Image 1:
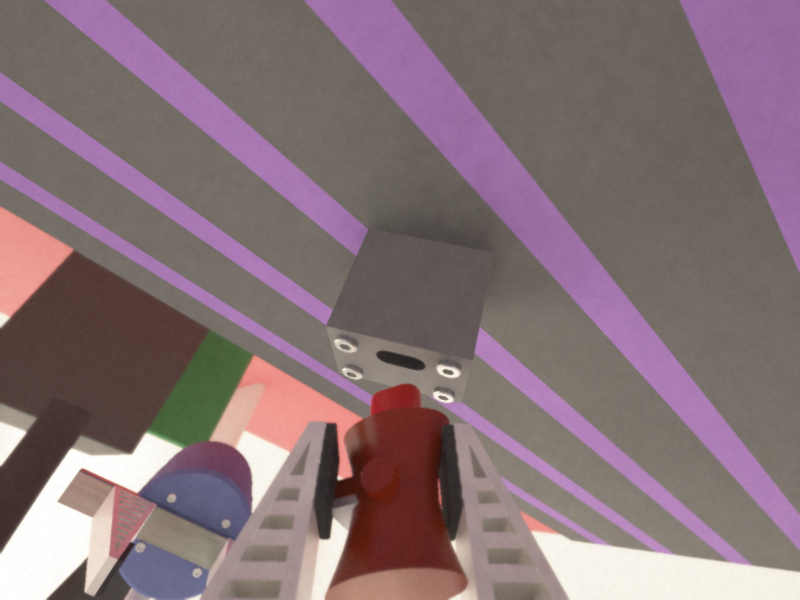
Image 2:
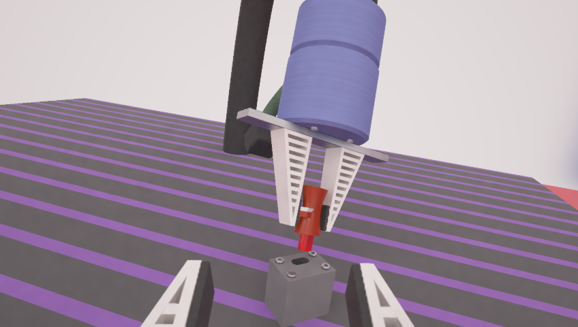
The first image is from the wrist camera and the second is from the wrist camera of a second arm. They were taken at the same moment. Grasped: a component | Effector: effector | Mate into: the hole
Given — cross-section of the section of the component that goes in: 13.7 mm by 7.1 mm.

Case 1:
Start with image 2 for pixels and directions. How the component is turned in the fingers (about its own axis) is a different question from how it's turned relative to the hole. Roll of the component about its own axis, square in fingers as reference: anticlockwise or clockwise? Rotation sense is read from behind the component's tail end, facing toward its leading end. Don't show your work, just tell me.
anticlockwise
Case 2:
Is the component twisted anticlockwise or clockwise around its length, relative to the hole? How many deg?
26 degrees anticlockwise
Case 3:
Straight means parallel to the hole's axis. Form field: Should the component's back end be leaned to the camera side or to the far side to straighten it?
The back end should be leaned 24° to the camera side.
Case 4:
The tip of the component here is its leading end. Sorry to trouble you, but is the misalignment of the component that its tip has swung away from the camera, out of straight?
No
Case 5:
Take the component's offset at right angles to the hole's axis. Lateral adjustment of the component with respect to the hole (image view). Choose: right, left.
Left
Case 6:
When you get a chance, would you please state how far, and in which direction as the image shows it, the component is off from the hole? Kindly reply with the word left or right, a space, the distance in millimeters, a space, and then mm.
right 1.9 mm
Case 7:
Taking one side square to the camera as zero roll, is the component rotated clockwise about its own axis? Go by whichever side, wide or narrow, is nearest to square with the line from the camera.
yes
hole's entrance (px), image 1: x=400, y=360
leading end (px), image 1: x=395, y=395
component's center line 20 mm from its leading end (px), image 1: x=395, y=462
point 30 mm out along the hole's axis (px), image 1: x=367, y=470
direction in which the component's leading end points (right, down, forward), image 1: [0.00, -0.59, 0.81]
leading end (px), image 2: x=304, y=250
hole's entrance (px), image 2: x=300, y=261
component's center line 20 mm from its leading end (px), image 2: x=309, y=222
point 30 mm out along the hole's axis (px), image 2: x=305, y=224
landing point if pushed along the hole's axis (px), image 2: x=302, y=261
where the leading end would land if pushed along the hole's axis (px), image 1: x=405, y=364
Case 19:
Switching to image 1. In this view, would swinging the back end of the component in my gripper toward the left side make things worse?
No
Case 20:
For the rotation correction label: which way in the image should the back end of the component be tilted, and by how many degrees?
Left, 12°
